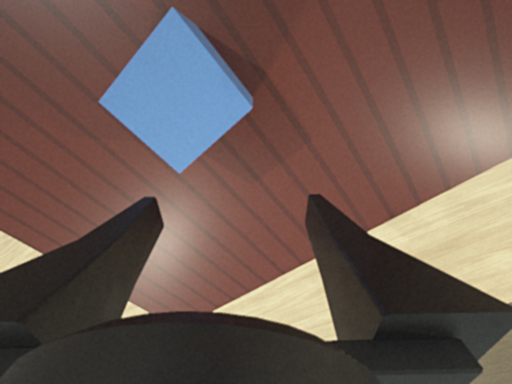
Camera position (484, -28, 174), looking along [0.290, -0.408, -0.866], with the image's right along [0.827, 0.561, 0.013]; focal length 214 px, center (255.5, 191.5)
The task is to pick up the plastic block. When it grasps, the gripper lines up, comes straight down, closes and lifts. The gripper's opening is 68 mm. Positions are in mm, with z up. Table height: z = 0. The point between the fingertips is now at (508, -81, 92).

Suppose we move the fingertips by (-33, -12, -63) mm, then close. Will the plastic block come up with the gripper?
No
